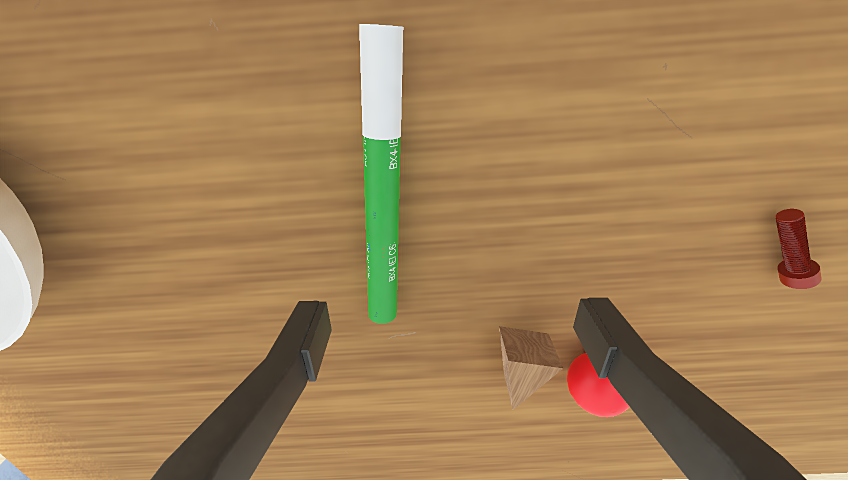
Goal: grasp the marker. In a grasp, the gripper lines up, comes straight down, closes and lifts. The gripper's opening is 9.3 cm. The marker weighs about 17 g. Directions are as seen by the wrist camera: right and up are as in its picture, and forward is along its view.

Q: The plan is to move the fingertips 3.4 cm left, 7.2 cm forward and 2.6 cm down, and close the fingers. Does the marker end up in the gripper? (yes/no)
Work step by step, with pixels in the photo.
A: Open fingertips: [303, 334] and [464, 332]
Their height above the table: 1.0 cm
Way in: clear.
Between the pads: nothing. They close 0.5 cm to the side of it.
Answer: no

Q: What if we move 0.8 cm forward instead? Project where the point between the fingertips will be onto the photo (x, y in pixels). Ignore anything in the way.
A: [451, 310]

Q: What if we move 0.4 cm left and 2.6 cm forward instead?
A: [438, 301]

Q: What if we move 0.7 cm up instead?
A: [452, 295]

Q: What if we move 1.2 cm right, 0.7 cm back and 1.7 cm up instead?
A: [487, 269]
